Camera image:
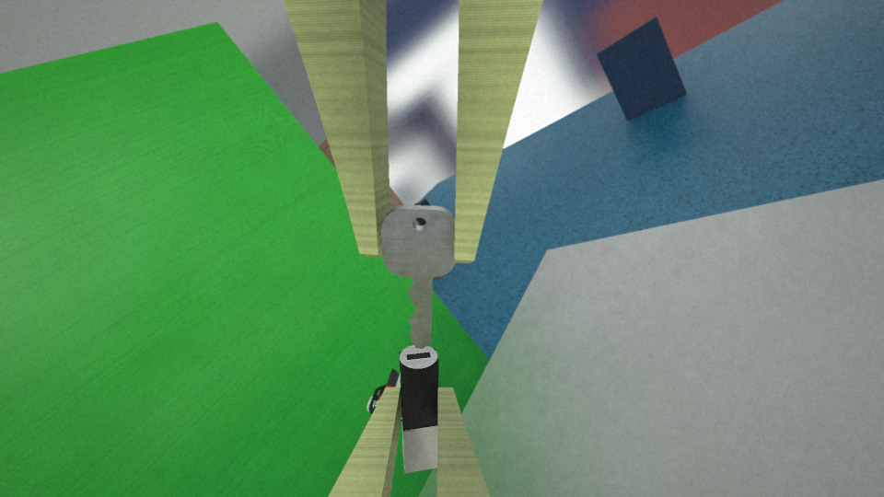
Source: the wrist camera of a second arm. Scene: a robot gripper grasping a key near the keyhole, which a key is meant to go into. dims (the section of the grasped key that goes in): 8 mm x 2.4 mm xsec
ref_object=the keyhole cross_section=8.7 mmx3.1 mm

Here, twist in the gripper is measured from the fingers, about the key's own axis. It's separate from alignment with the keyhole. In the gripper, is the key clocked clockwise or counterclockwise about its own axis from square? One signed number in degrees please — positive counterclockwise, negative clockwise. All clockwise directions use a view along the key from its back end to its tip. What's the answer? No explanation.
9
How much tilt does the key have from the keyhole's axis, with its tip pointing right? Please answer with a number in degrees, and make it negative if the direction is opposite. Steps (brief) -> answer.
Tip at (419, 346)
50 mm back along its center line: (419, 212)
If it were straight, that would be at (417, 206)
The difference has a component of 1.8 px right
At about 3.4 px/mm, that's 1.8 / 3.4 = 0.5 mm
Its back end leans asin(0.5 / 50) = 1° that way, so its tip points left
Answer: -1
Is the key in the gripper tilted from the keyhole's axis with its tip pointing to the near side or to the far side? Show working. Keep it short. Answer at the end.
If it were straight, the key would be seen about 55° from end-on
It's seen about 48° from end-on
Its back end leans 55 - 48 = 7° to the near side, so its tip points to the far side
Answer: Far side
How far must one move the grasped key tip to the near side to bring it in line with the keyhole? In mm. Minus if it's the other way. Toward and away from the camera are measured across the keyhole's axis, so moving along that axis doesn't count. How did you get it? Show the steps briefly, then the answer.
Tip at (419, 346), keyhole at (418, 356)
Gap along the axis ≈ 6.9 mm
Pushed straight in, it lands at (420, 362)
Its miss has a component of 6.4 px to the near side
Scale that way ≈ 1.76 px/mm
Offset = 6.4 / 1.76 = 3.6 mm
Answer: -3.6
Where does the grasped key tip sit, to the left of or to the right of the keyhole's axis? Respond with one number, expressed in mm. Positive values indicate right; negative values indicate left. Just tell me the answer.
0.5
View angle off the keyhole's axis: 53 degrees
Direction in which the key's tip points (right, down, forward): [-0.03, 0.90, 0.44]
